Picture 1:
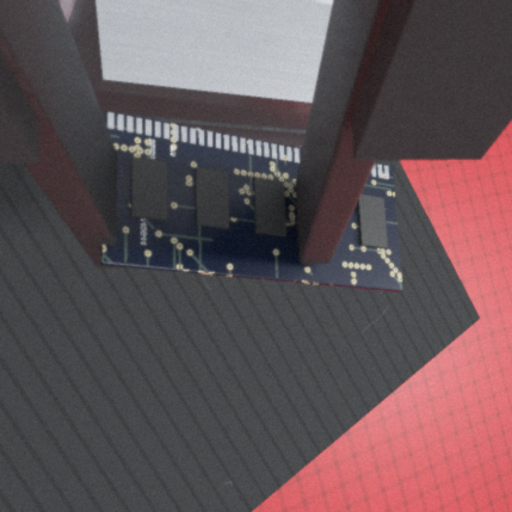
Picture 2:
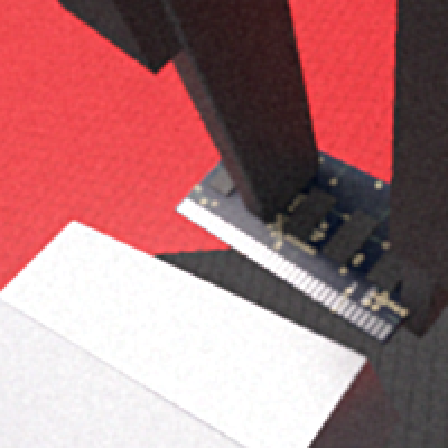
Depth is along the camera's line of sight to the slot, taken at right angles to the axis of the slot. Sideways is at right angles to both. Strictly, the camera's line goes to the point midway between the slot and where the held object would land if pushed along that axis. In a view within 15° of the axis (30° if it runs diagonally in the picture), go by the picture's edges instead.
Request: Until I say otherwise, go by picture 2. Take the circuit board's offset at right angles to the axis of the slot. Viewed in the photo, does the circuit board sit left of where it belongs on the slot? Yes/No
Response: Yes
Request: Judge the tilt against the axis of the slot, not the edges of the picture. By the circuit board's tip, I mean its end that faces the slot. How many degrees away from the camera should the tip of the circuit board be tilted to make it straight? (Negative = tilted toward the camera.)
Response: -9°
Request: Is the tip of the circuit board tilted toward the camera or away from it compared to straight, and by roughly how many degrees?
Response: Away from the camera, 9°
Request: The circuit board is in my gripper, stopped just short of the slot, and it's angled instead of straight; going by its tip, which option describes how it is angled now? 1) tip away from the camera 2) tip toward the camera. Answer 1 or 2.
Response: 1
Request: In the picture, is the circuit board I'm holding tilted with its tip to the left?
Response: Yes
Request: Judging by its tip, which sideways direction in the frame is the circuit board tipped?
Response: Left
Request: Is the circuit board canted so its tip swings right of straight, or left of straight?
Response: Left
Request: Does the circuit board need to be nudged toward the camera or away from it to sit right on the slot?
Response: Away from it
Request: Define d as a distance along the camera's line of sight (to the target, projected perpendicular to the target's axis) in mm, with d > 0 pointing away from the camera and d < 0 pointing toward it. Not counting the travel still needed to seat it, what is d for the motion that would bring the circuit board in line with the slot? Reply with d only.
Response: 16.4
